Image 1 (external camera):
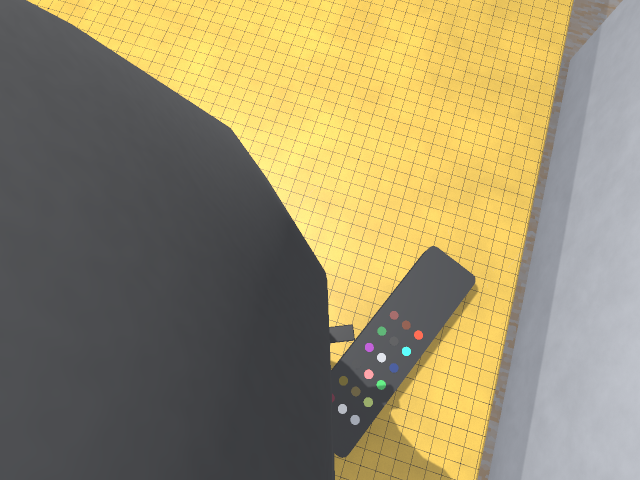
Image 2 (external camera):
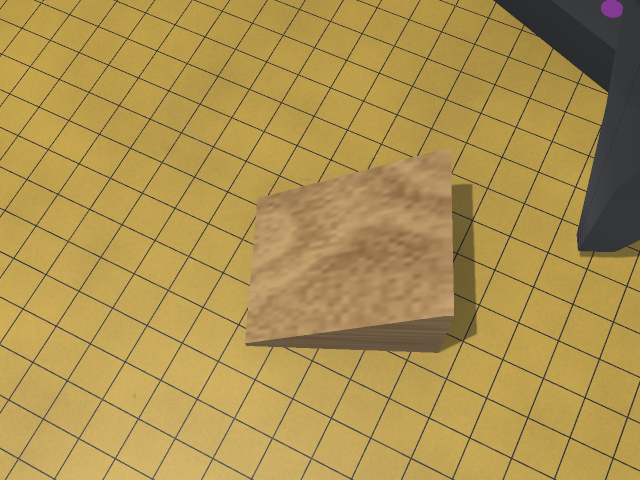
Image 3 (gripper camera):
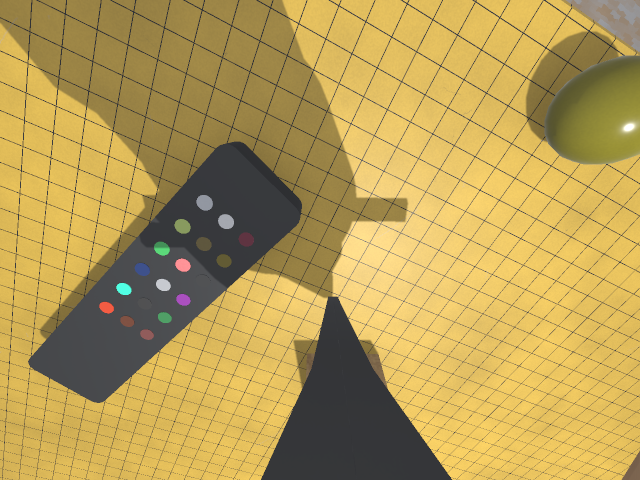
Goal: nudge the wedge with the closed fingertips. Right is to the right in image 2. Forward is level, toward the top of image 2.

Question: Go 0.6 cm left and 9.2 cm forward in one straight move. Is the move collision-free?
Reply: No.
